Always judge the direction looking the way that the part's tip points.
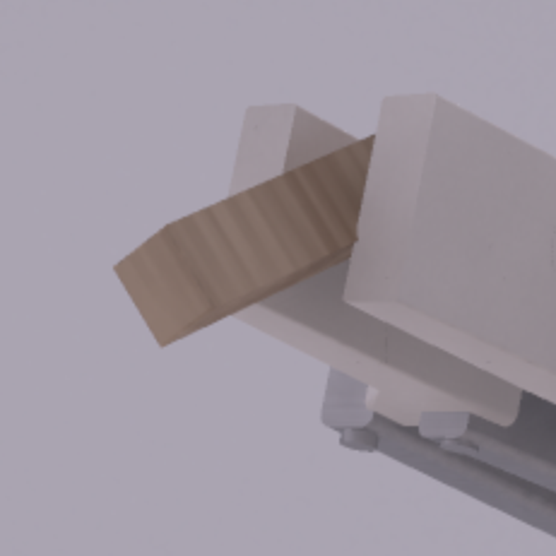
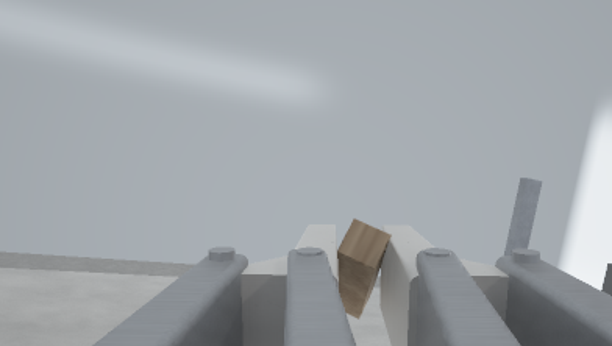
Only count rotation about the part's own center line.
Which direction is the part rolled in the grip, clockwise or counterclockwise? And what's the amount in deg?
26° clockwise
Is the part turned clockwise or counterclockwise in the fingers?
clockwise
